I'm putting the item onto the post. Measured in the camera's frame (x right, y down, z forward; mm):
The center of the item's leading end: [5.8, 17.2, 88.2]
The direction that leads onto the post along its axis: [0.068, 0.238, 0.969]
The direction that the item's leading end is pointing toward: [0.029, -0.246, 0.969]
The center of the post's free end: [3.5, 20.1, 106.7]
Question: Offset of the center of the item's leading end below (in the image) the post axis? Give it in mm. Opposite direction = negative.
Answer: 1.6
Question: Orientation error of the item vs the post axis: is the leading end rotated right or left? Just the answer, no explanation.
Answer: Left
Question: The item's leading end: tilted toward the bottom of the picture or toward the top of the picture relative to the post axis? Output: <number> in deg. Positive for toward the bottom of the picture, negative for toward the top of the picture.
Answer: -28
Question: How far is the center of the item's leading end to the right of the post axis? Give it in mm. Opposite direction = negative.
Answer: 3.6
